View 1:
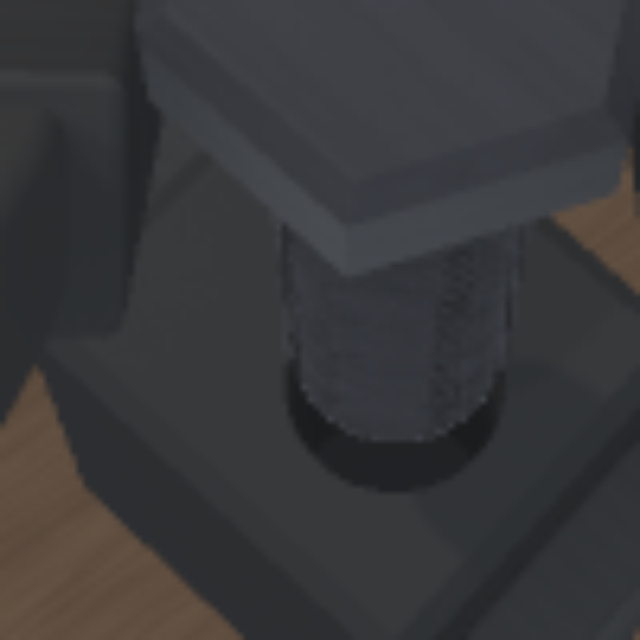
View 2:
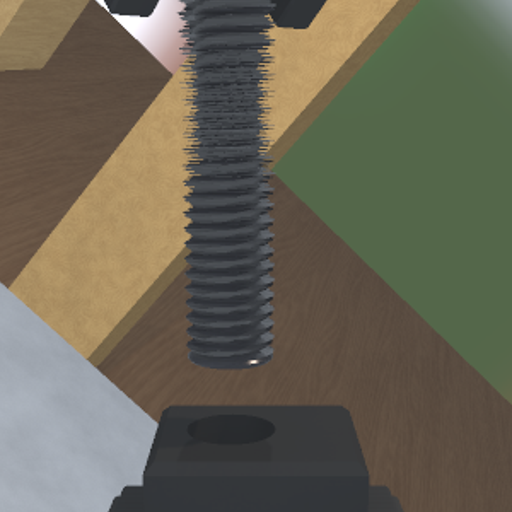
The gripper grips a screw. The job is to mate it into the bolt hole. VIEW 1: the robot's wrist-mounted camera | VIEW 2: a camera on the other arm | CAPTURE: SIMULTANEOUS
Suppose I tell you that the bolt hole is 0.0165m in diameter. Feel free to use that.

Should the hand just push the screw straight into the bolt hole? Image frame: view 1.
Yes. It's lined up and straight, so push it straight in.
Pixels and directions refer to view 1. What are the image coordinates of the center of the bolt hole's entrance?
(395, 381)
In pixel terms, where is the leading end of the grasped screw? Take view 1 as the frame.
(396, 335)
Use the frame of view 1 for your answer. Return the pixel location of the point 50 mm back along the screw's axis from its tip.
(404, 115)
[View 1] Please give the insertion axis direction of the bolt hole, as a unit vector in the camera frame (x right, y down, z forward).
[-0.02, 0.41, 0.91]
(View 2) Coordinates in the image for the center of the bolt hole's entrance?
(231, 428)
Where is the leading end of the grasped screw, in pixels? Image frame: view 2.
(230, 358)
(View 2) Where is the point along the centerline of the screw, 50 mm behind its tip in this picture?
(227, 58)
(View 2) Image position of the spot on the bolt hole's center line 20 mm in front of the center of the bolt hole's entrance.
(230, 323)
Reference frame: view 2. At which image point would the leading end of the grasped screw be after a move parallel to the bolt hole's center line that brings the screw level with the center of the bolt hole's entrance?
(231, 428)
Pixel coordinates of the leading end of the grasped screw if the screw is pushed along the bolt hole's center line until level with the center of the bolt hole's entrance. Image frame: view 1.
(395, 381)
